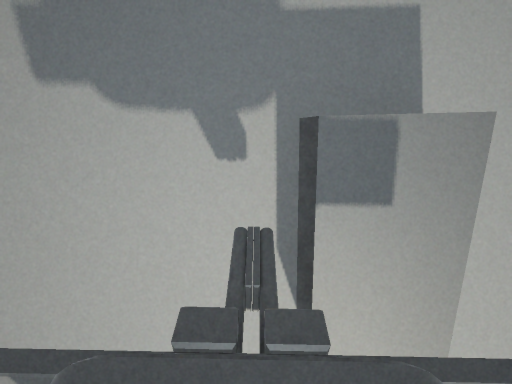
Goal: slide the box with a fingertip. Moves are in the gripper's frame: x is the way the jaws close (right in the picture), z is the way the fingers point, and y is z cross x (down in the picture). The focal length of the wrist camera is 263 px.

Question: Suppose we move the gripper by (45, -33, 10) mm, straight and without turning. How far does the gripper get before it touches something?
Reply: About 21 mm

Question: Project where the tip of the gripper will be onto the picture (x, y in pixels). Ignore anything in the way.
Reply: (368, 159)

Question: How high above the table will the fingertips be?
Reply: 35 mm
